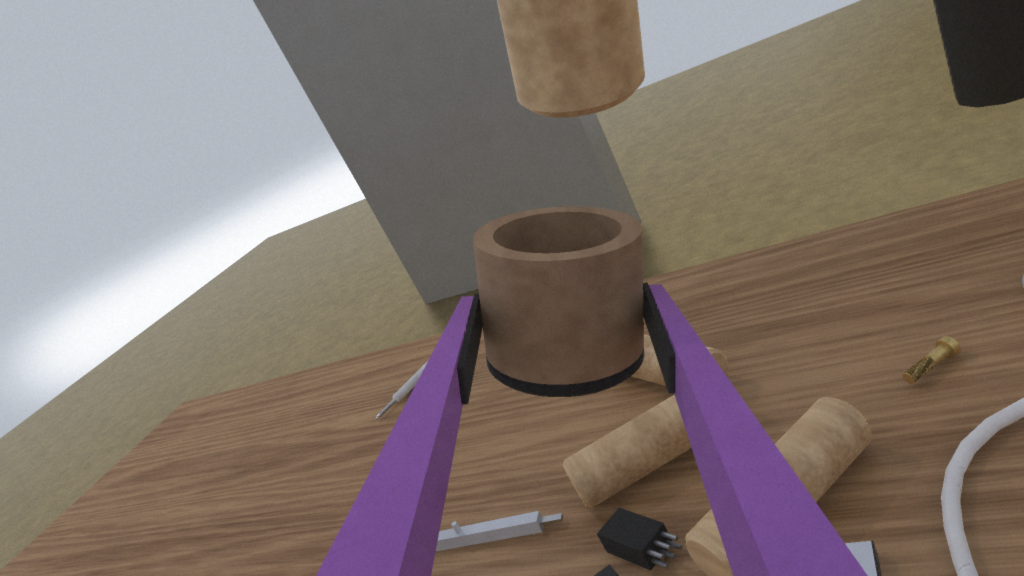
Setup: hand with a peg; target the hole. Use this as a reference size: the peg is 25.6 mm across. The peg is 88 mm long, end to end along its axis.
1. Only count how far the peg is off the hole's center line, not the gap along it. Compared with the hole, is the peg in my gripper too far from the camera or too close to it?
It's too far from the camera.
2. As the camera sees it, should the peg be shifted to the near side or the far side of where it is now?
the near side
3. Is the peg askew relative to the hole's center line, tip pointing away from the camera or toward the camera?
away
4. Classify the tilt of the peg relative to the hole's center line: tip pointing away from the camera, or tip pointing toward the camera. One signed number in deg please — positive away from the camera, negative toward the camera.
13.2
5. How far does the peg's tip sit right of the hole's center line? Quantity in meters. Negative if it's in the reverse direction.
0.0064
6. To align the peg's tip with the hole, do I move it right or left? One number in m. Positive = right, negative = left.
-0.0064
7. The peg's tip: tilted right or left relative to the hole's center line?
right
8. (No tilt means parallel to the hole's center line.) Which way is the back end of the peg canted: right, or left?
It's canted left.
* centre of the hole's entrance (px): (556, 230)
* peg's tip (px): (581, 94)
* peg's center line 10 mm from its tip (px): (573, 44)
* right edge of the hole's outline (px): (621, 226)
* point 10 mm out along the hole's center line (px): (553, 182)
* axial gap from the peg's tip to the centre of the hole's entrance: 0.0252 m
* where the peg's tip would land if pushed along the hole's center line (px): (587, 215)
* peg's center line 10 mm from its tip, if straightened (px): (579, 41)
